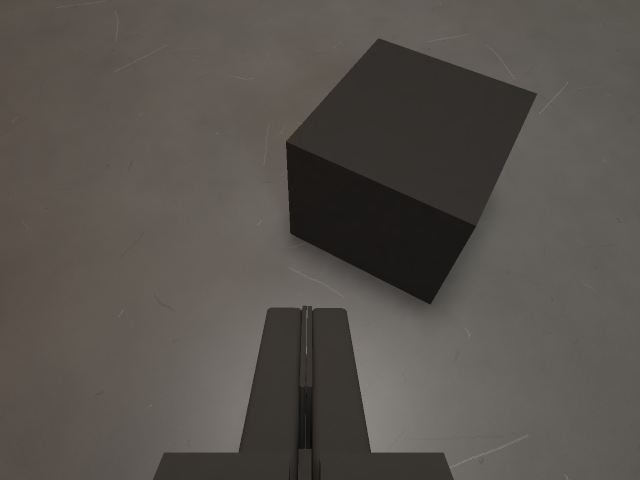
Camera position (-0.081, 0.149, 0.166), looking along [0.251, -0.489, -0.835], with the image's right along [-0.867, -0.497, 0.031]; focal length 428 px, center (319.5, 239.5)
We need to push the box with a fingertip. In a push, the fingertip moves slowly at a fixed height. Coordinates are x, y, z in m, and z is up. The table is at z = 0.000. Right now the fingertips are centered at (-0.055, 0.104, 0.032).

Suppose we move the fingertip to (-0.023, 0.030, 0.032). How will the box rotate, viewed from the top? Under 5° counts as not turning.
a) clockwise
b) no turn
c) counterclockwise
a

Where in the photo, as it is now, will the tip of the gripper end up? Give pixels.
(330, 156)

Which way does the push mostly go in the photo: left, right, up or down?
up

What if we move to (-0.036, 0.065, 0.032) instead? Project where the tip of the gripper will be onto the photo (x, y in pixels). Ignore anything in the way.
(316, 224)

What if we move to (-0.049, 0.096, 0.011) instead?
(304, 327)
